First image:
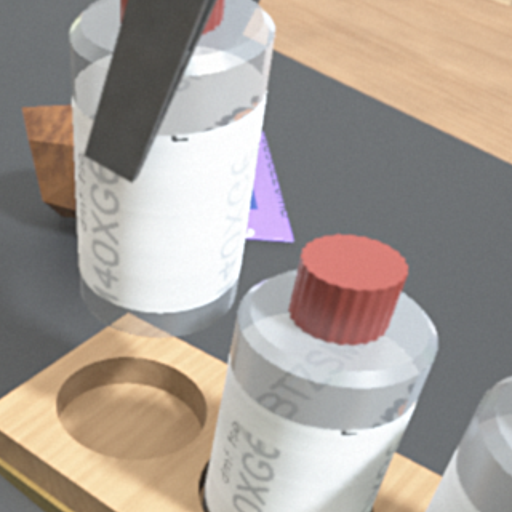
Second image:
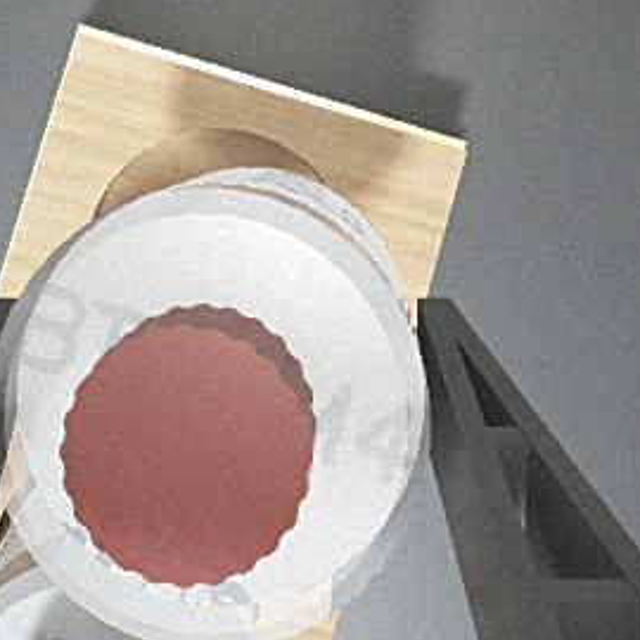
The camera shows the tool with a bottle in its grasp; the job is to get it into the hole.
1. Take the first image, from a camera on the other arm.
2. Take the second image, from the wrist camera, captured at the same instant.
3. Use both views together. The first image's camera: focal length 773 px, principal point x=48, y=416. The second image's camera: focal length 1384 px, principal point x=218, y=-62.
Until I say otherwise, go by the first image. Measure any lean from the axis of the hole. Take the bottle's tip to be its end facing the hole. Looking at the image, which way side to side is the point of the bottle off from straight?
Right

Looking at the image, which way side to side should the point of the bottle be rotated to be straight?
Left

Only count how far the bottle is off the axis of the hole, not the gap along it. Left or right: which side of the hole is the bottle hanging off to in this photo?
right

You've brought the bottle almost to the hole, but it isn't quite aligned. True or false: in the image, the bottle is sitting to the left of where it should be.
False

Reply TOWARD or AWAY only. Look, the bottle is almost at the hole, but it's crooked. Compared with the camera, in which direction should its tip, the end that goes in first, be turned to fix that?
TOWARD

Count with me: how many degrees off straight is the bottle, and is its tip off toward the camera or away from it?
5 degrees, away from the camera.

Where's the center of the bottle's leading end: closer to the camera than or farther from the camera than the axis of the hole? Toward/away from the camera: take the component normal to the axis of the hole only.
farther

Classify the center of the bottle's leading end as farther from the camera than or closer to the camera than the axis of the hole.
farther
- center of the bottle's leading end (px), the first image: x=157, y=291
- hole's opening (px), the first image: x=131, y=404
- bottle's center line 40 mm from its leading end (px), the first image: x=165, y=136
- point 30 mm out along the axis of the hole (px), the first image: x=137, y=313
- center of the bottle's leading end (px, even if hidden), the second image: x=257, y=313
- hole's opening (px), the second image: x=217, y=263
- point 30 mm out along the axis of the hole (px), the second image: x=217, y=288
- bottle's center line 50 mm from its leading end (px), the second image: x=218, y=389
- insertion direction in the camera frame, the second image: [0.00, 0.13, 0.99]
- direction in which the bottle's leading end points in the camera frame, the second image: [0.10, 0.13, 0.99]
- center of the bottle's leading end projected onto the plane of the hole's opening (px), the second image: x=250, y=281
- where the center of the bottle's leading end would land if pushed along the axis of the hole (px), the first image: x=147, y=396
